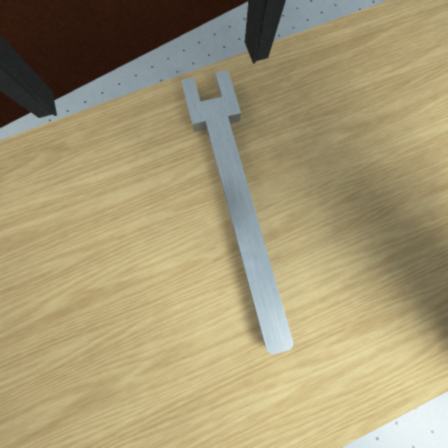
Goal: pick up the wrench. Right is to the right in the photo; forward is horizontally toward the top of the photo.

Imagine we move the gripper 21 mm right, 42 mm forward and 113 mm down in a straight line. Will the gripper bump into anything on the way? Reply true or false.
true
